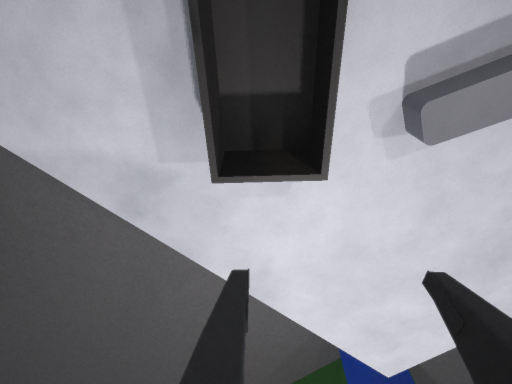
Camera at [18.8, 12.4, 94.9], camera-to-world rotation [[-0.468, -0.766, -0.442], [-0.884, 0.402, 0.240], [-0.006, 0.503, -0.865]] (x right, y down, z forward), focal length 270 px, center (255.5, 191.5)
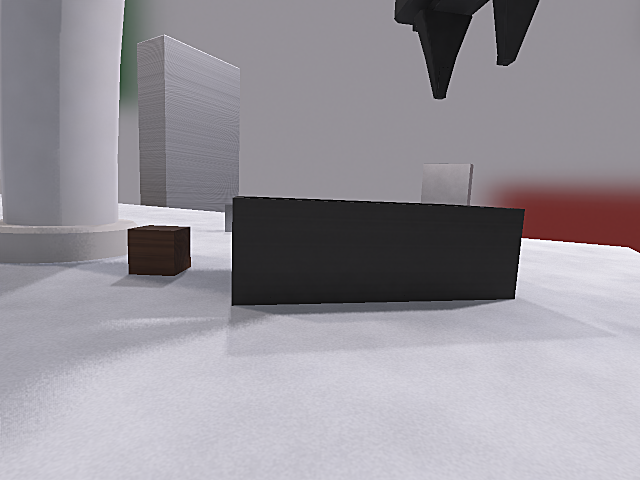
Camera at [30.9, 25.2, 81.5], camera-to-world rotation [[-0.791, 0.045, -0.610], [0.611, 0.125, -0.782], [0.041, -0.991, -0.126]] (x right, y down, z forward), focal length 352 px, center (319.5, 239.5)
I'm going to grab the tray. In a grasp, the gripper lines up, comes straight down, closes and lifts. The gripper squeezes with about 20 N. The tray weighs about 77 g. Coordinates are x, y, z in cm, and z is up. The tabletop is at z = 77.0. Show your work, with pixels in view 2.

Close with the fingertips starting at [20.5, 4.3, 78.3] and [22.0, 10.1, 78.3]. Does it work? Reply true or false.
Open fingertips: [248, 241] and [272, 257]
Their height above the table: 1.3 cm
Way in: clear.
The fingers overlap it by 3.0 cm from their tips.
Width at the pads: 0.6 cm
Once gripped, the pads press on it about 5° from head-on.
Weight: about 77 g
Center of mass: [363, 252], 6.2 cm horizontally from the middle of where it's gripped
The pads can hold that.
Answer: true
